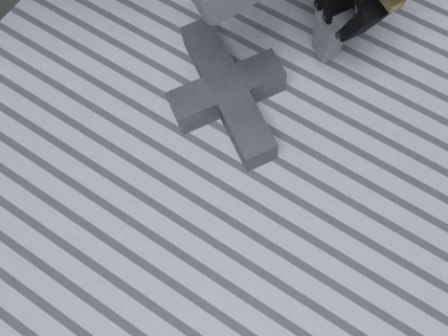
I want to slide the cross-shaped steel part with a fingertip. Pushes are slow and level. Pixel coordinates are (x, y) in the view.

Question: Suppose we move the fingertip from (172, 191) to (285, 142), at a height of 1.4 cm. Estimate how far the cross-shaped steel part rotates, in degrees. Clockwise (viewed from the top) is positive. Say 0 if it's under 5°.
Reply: -31
